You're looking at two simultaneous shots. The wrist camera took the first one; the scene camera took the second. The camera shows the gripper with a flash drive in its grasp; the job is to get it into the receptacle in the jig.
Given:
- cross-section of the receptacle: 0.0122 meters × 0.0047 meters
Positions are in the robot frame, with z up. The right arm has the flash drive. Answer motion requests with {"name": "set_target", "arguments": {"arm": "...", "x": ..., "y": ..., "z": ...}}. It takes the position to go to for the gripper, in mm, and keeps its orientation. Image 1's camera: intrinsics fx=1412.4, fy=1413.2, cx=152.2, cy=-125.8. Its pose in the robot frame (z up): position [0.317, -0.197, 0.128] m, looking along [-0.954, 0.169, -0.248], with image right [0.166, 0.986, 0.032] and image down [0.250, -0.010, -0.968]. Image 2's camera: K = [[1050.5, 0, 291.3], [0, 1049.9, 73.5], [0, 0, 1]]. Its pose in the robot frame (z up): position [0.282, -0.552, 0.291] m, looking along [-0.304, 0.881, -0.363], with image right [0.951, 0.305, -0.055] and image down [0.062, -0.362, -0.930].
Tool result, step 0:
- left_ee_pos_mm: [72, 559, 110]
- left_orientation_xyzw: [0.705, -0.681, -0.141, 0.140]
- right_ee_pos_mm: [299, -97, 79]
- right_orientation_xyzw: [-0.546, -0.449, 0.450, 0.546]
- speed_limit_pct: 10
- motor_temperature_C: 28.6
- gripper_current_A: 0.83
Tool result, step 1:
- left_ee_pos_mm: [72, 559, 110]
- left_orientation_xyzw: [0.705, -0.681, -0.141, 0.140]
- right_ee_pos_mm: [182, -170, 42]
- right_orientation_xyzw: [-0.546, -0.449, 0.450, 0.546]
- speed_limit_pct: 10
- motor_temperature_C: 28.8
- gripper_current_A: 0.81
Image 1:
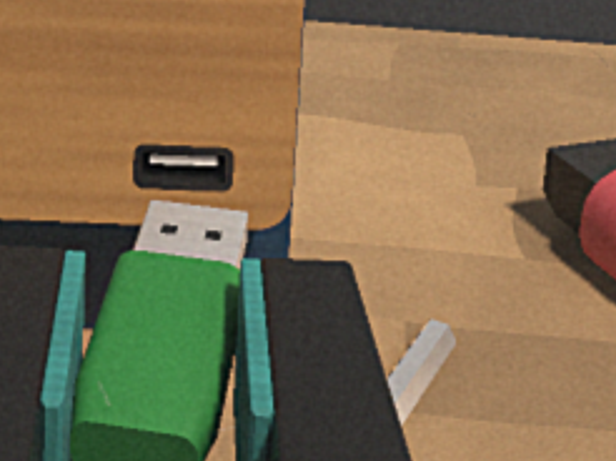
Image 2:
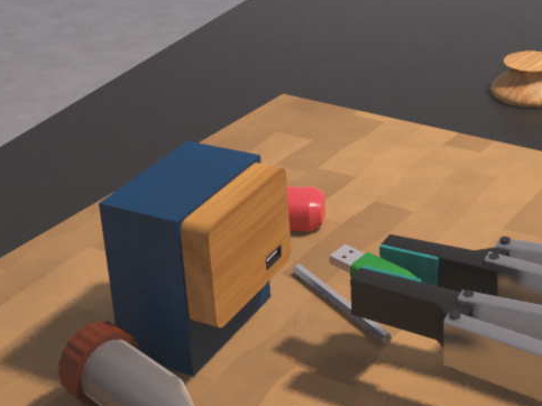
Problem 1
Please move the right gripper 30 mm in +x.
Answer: {"name": "set_target", "arguments": {"arm": "right", "x": 212, "y": -170, "z": 42}}
